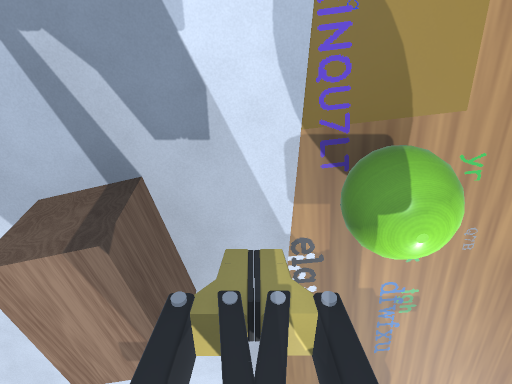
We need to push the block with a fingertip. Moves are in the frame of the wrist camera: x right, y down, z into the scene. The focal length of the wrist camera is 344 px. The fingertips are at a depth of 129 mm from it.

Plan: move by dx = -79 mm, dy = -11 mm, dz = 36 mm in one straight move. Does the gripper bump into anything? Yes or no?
Yes

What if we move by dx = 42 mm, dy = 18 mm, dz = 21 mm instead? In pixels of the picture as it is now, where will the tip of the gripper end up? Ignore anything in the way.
[350, 300]

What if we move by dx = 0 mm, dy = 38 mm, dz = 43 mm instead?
[254, 325]

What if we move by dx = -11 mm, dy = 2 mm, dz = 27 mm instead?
[229, 260]

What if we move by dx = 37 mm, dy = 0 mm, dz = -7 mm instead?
[358, 274]
